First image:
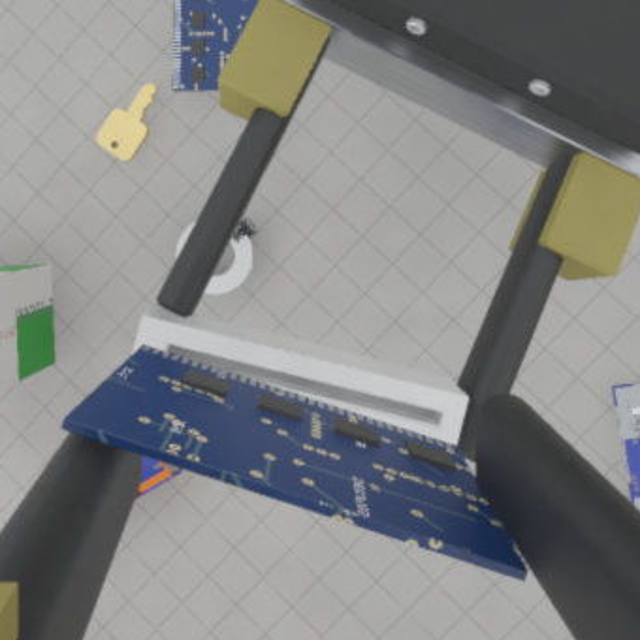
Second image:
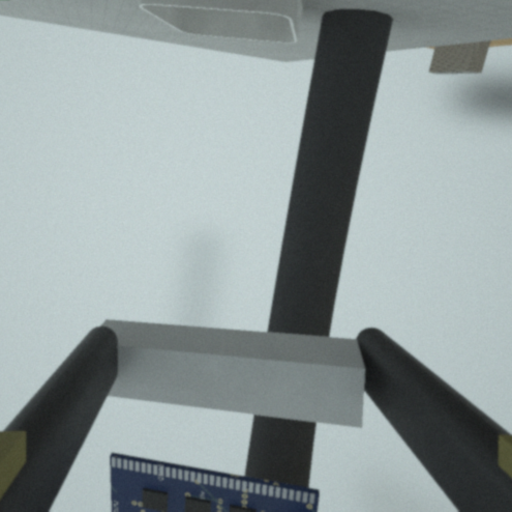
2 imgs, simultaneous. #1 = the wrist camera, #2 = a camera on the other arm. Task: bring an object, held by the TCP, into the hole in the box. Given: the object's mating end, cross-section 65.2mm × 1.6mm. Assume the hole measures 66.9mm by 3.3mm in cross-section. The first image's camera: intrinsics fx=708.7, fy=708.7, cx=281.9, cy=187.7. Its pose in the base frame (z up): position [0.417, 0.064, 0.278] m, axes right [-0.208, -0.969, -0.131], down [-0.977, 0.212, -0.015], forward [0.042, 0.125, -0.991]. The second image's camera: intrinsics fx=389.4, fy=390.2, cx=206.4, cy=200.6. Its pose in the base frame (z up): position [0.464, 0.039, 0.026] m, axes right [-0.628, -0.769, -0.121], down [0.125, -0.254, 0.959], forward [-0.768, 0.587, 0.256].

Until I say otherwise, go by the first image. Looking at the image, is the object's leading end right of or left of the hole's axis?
left

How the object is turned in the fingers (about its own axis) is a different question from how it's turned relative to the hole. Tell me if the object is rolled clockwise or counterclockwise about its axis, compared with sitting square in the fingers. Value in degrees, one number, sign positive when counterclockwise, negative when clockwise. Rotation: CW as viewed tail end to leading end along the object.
-17

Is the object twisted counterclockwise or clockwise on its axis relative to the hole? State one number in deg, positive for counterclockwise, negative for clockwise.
-3

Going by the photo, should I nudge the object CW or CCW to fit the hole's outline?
Nudge it 3° CCW.

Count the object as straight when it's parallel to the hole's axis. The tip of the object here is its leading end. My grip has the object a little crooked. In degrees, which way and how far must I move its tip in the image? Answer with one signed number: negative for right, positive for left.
4°

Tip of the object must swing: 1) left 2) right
1

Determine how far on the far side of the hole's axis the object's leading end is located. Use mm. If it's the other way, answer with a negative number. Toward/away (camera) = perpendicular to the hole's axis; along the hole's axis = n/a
-5

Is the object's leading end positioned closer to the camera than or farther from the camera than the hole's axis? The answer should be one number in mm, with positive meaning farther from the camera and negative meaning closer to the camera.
-5

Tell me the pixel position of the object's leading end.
(297,397)

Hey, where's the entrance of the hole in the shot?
(305,385)

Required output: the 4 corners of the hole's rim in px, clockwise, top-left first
(167,344), (443,413), (440,426), (164,358)

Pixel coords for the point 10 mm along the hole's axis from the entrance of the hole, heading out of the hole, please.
(308,398)

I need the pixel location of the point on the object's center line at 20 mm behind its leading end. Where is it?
(295,432)

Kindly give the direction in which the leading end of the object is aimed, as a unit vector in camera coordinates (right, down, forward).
[0.04, 0.00, 1.00]

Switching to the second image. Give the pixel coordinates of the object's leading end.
(210,471)

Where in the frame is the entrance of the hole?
(224,394)

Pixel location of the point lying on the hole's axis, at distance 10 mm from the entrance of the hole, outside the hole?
(224,423)

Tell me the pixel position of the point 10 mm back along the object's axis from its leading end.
(209,497)

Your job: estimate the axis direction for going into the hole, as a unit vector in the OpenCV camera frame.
[-0.04, -0.98, -0.19]

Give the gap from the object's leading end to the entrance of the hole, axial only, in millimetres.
25

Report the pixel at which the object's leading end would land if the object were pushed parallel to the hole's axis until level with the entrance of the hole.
(207,400)

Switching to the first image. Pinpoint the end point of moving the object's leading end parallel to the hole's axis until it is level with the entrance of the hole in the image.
(291,366)

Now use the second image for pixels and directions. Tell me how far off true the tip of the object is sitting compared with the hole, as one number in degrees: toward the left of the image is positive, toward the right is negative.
-4°

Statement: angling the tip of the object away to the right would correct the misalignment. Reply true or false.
false

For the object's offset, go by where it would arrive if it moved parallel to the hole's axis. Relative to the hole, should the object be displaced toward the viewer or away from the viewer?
Away from the viewer
